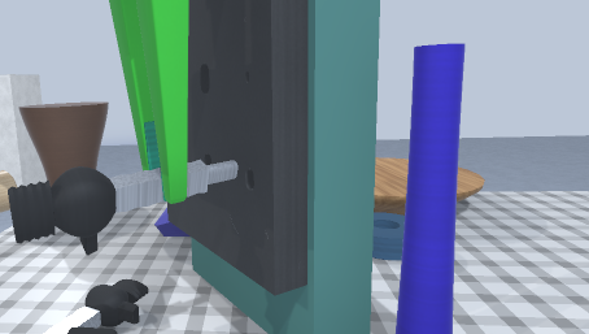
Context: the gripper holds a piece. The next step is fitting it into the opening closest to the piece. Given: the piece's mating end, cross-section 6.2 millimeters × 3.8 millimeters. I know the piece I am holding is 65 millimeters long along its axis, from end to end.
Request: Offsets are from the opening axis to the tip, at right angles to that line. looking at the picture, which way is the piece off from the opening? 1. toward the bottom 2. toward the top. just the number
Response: 2
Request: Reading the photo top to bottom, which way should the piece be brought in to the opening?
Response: Toward the bottom
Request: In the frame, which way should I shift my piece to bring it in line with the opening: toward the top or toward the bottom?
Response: bottom
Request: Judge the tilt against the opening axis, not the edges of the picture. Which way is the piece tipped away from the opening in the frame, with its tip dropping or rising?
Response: rising
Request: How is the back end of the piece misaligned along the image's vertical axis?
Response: Tilted down
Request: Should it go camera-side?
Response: Yes.
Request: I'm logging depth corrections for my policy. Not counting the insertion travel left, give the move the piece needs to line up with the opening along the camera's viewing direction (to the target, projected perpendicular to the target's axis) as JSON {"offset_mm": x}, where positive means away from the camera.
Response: {"offset_mm": -2.1}
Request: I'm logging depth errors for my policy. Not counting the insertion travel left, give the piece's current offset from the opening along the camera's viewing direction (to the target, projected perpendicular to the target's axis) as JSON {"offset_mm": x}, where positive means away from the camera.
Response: {"offset_mm": 2.1}
